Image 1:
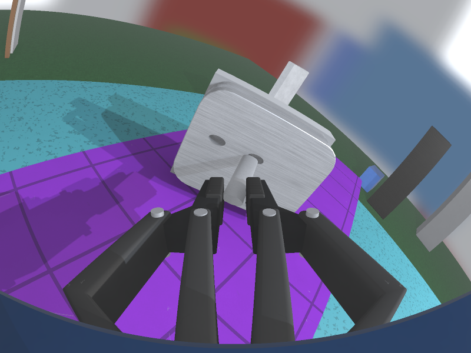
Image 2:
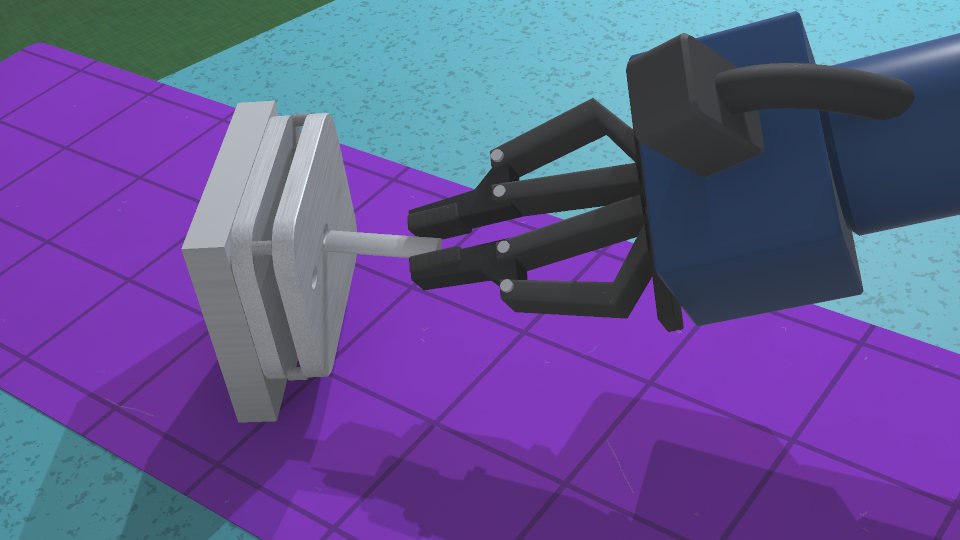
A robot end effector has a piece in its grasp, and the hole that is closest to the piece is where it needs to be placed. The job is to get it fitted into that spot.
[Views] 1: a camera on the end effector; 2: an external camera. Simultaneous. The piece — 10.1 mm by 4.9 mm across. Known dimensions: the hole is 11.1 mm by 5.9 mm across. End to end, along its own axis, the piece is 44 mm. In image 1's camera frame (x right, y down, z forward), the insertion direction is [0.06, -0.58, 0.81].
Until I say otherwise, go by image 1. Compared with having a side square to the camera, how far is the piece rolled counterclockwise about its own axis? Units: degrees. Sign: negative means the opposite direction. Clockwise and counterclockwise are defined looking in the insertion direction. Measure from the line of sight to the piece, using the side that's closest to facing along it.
1
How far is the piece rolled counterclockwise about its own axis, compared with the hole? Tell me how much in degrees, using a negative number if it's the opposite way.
9
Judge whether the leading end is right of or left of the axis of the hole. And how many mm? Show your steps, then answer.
Leading end at (250, 159), hole at (255, 158)
Gap along the axis ≈ 1.4 mm
Pushed straight in, it lands at (250, 158)
Its miss has a component of 5.3 px left
Scale that way ≈ 1.62 px/mm
Offset = 5.3 / 1.62 = 3.3 mm
Answer: Left, 3.3 mm
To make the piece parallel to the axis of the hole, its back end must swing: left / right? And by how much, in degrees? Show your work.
Leading end at (250, 159)
30 mm back along its center line: (239, 184)
If it were straight, that would be at (249, 189)
The difference has a component of 10.2 px left
At about 1.97 px/mm, that's 10.2 / 1.97 = 5.2 mm
Its back end leans asin(5.2 / 30) = 10° that way, so its leading end points right
Answer: Right, 10°
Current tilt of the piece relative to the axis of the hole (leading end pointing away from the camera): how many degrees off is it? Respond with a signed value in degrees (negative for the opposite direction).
6
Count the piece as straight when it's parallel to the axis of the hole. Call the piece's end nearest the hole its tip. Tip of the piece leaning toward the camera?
No
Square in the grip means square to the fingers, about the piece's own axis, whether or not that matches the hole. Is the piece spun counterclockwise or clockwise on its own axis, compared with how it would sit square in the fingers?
Clockwise
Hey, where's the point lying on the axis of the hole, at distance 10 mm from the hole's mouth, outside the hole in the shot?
(255, 167)
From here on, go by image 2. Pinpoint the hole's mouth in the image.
(325, 233)
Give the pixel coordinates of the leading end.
(328, 240)
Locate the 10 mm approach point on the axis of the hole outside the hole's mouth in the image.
(351, 232)
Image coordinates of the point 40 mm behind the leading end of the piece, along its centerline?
(427, 248)
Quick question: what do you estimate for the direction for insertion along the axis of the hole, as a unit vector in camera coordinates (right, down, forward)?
[-0.99, 0.05, 0.12]
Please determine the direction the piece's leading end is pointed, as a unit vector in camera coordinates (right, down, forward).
[-0.96, -0.07, 0.28]
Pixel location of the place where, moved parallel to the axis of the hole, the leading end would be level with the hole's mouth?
(324, 241)
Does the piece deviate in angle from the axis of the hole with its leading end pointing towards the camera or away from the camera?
Away
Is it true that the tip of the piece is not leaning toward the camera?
Yes
